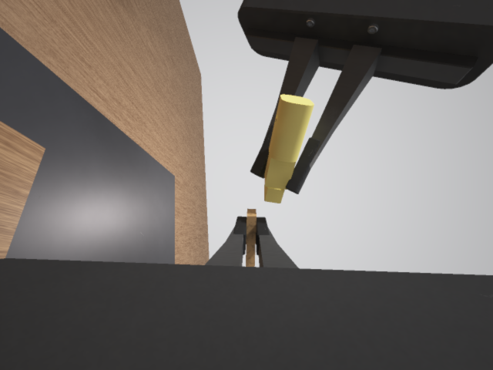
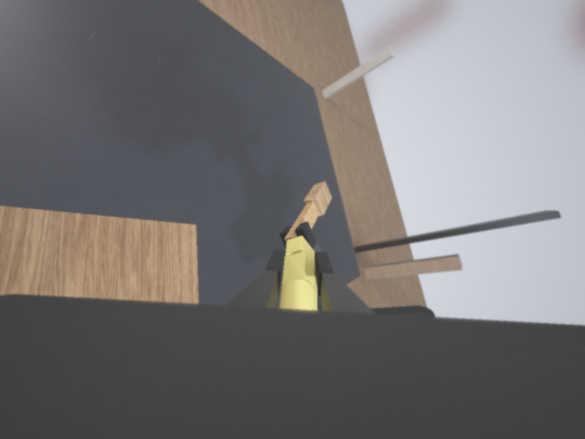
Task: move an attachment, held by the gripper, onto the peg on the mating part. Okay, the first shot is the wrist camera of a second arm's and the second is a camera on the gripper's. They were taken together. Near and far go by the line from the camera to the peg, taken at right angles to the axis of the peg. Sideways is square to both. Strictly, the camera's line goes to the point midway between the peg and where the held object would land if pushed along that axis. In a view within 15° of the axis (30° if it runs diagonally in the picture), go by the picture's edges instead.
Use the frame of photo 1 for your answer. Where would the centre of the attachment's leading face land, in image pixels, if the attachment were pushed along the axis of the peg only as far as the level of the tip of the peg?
(271, 210)

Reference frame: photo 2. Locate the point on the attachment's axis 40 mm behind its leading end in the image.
(298, 307)

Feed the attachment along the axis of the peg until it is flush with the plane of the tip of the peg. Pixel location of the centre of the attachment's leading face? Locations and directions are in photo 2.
(305, 236)

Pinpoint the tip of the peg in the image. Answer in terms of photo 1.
(251, 212)

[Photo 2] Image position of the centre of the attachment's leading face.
(300, 246)

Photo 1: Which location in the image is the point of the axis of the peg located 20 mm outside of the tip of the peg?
(252, 183)

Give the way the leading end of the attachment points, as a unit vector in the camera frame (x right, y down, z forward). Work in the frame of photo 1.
[-0.14, 0.82, 0.56]

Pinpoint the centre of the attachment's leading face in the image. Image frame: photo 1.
(271, 194)

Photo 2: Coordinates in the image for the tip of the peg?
(292, 245)

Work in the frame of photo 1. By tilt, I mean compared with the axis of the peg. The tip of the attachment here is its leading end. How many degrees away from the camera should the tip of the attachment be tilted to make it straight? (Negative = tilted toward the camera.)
-19.4°

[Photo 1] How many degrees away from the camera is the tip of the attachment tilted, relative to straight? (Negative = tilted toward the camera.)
19.4°

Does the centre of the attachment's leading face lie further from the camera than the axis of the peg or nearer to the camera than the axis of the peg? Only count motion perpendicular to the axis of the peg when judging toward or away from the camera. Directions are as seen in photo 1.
further

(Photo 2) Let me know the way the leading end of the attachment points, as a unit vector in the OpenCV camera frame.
[0.05, -0.71, 0.71]

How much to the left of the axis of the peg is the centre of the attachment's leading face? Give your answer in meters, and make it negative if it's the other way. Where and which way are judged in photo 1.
-0.0131

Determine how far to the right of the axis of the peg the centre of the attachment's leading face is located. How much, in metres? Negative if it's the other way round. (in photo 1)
0.0131

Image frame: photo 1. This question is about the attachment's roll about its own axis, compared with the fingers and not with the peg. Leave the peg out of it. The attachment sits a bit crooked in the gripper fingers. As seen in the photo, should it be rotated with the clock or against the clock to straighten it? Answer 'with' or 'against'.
with

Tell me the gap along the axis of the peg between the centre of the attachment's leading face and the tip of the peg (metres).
0.0114 m
